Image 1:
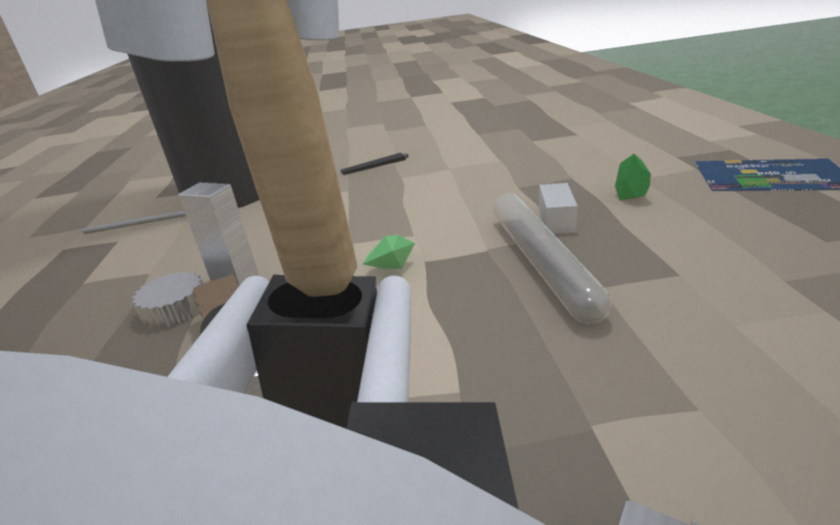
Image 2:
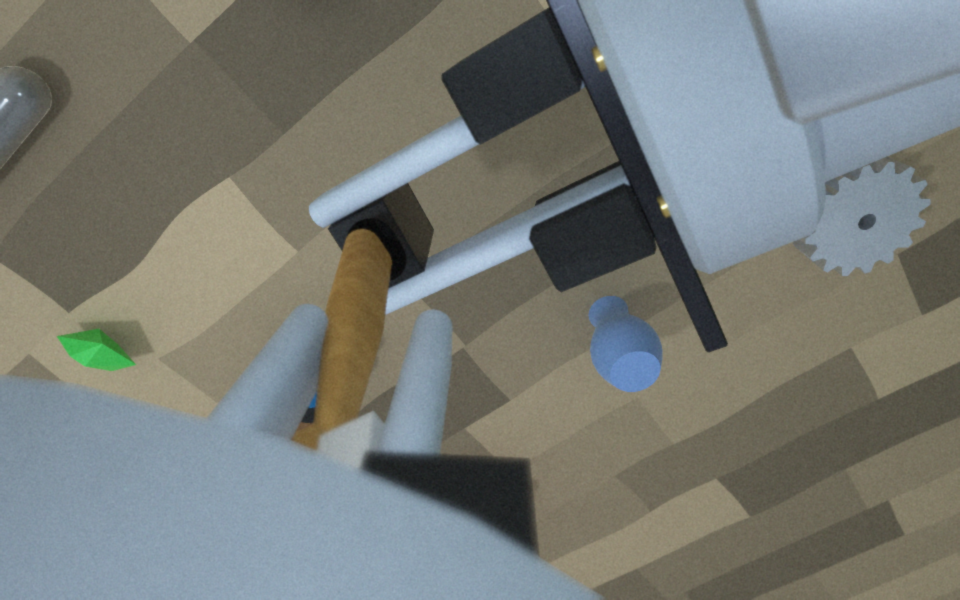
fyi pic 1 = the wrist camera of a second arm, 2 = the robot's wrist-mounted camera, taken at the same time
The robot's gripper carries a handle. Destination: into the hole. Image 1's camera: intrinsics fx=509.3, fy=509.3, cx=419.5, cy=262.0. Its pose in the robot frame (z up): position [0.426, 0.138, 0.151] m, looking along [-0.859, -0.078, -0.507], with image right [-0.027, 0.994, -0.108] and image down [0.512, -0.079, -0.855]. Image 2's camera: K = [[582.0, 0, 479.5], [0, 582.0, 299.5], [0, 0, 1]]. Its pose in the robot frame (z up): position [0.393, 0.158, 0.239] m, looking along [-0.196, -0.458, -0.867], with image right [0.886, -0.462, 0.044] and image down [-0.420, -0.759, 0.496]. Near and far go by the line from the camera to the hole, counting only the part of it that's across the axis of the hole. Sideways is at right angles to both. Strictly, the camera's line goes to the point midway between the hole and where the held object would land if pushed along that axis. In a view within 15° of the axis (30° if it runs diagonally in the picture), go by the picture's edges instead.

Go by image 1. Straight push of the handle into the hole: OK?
Not yet. Tilt the handle's tail end 7° right, pivoting on its leading end. Move the handle 0.2 cm left. Then guide it straight in.

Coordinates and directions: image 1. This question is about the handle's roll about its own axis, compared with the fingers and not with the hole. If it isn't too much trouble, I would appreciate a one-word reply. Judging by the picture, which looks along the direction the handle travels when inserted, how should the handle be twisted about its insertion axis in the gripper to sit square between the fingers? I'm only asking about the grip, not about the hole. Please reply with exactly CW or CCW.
CW
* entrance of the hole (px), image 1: (315, 297)
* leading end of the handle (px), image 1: (326, 287)
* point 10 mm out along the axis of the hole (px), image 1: (309, 253)
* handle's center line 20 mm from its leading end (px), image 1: (300, 194)
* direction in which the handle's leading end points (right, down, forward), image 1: [0.13, 0.84, 0.53]
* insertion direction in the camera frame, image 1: [0.01, 0.86, 0.52]
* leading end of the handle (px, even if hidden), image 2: (369, 246)
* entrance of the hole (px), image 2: (376, 250)
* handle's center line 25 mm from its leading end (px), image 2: (360, 293)
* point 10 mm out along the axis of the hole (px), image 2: (370, 264)
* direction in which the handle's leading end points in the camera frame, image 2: [-0.08, -0.50, 0.86]
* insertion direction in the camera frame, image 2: [0.00, -0.41, 0.91]
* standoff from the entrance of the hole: 0.2 cm
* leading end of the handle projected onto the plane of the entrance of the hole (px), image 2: (371, 244)
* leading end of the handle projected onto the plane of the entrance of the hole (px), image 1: (327, 296)
